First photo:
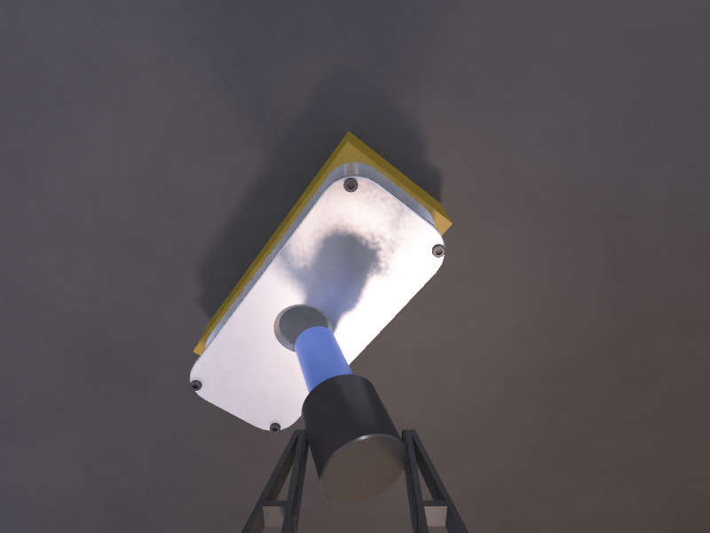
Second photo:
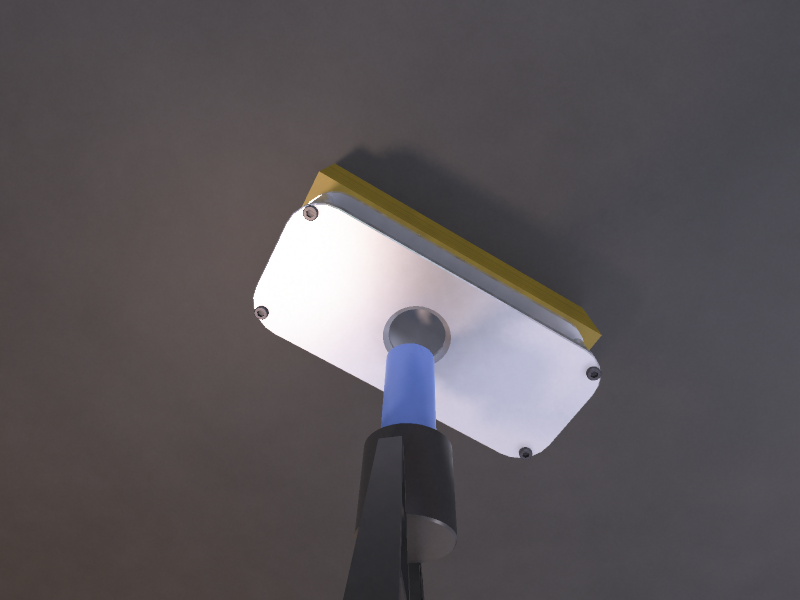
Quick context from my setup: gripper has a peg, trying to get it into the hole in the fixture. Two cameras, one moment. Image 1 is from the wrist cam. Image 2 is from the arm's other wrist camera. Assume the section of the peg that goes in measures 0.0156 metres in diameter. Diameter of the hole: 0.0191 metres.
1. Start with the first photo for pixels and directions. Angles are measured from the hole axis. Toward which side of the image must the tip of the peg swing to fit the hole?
Right
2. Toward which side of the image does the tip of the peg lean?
Left
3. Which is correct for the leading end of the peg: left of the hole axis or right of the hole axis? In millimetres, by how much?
4.9 mm right
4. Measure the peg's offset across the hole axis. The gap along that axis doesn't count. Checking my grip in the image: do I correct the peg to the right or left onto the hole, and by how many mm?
Left, 4.9 mm
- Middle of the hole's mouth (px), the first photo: (303,329)
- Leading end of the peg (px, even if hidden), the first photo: (314,341)
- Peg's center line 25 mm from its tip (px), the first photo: (331,384)
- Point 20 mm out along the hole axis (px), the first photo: (296,362)
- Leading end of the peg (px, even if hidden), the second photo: (410,356)
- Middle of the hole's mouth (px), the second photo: (416,337)
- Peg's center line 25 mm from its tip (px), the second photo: (408,418)
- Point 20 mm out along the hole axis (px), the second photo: (413,367)
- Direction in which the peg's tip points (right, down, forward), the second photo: [0.03, -0.63, 0.78]
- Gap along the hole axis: 4.2 mm
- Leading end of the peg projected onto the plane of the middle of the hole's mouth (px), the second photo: (411,350)
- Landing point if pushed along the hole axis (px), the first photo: (315,334)
